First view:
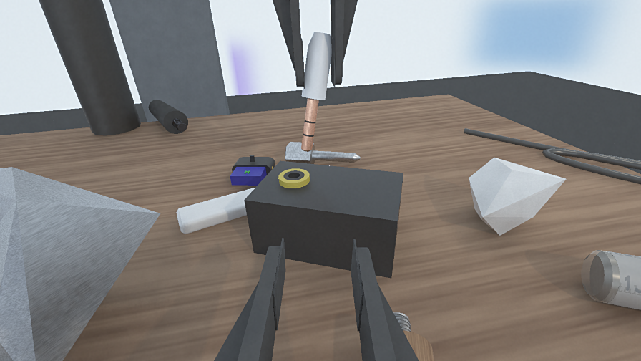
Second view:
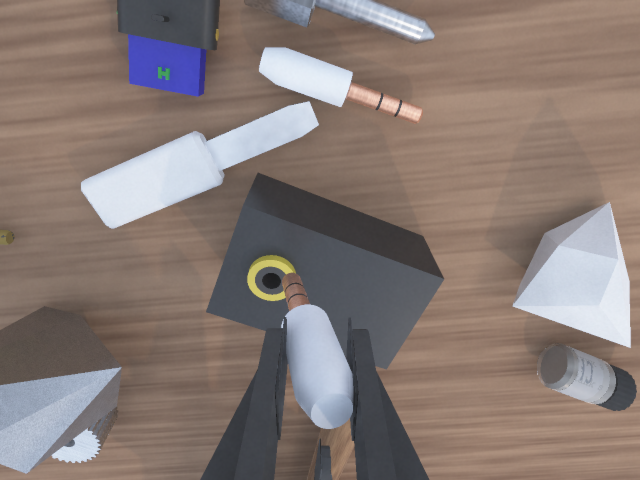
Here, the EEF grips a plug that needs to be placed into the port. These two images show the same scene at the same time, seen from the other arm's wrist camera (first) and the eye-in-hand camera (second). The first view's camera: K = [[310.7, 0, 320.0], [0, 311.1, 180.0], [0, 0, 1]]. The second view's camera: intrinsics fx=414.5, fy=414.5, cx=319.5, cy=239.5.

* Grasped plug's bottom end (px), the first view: (306, 150)
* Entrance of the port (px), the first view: (294, 175)
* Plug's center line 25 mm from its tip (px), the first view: (312, 106)
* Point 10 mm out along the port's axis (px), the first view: (292, 159)
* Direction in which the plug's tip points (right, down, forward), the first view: [-0.15, 0.93, 0.34]
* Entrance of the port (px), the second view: (271, 280)
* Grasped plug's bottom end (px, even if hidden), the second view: (291, 280)
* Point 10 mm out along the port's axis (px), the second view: (268, 296)
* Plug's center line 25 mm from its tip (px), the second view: (302, 317)
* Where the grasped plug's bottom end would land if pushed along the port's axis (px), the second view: (293, 262)
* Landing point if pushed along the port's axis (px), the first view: (307, 168)
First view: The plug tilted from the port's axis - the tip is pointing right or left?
Left
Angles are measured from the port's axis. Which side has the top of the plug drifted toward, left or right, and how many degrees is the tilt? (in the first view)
Right, 11.2°
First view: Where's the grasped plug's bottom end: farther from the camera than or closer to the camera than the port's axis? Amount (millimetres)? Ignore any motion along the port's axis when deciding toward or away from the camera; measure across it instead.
8 mm farther
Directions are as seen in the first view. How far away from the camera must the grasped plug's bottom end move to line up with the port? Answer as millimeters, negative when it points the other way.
-8
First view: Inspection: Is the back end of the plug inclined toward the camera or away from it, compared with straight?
The back end is inclined 8.0° away from the camera.
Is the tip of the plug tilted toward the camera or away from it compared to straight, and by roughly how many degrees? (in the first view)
Toward the camera, 8.0°
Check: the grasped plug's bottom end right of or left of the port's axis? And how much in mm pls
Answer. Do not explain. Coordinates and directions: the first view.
8 mm right
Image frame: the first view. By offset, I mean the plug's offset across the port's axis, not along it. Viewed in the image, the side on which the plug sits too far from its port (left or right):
Right
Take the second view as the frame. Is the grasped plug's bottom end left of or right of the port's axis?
Right
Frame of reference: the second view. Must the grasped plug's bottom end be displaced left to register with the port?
Yes
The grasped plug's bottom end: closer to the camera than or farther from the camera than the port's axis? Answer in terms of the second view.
Closer
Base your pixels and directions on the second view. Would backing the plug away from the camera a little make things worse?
No
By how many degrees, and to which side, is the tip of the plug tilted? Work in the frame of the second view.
9.7° to the left
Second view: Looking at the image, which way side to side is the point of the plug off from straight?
Left
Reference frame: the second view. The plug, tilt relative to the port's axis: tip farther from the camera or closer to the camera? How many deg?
9.7° farther
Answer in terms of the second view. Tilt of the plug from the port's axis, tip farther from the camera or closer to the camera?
Farther
